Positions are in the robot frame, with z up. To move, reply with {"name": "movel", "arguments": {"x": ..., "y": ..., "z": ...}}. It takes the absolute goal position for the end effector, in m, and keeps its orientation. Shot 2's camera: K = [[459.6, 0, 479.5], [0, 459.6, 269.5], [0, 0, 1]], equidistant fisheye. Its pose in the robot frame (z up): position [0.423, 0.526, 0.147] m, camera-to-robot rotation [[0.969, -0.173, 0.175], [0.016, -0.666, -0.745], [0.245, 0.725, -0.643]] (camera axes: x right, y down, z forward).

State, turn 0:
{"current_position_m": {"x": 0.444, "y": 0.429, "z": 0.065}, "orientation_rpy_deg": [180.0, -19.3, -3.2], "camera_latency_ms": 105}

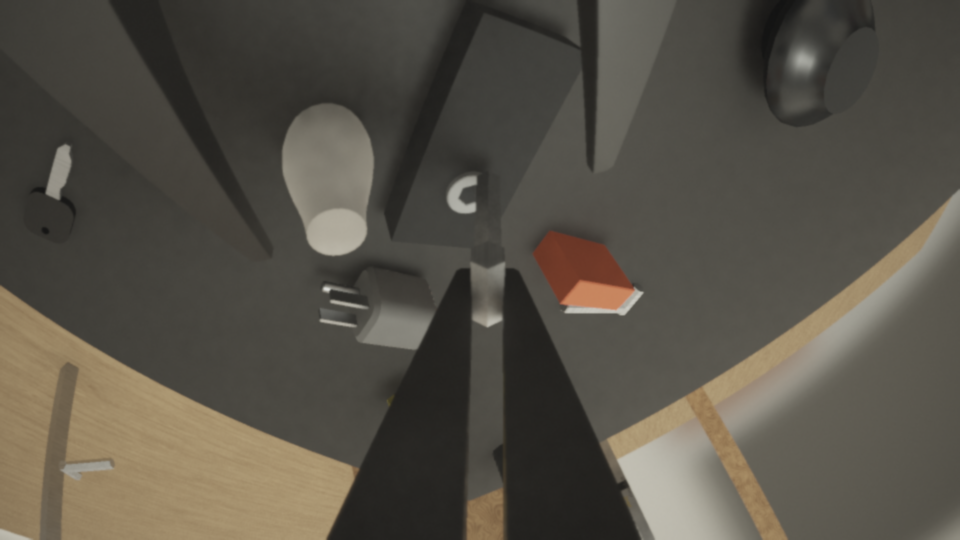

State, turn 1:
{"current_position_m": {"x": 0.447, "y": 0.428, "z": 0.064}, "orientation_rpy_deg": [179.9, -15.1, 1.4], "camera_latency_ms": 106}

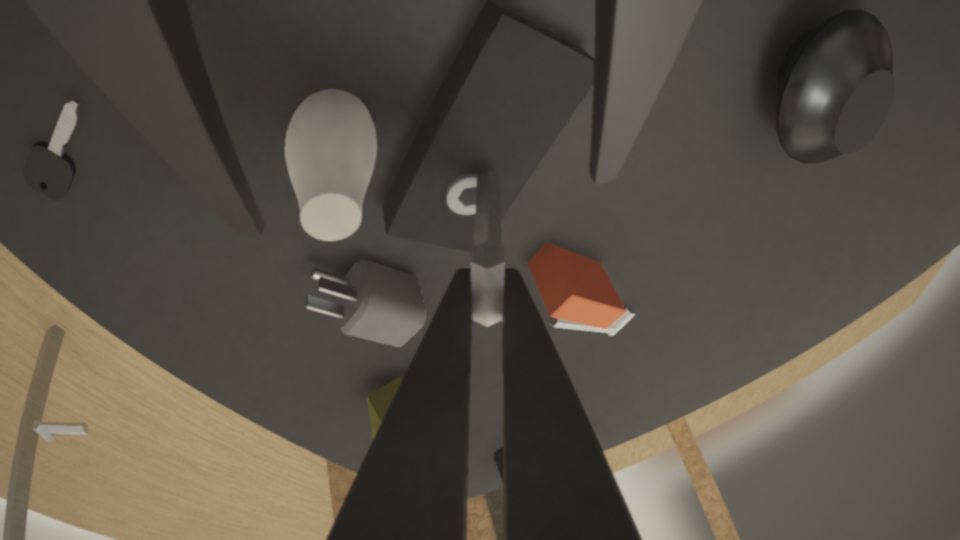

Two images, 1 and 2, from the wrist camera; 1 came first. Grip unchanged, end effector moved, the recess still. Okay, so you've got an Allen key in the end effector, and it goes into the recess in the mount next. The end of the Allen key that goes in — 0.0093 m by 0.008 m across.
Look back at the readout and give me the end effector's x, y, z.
{"x": 0.447, "y": 0.428, "z": 0.064}
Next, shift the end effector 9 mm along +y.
{"name": "movel", "arguments": {"x": 0.447, "y": 0.437, "z": 0.064}}
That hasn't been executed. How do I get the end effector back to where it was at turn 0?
{"name": "movel", "arguments": {"x": 0.444, "y": 0.429, "z": 0.065}}
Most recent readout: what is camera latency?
106 ms
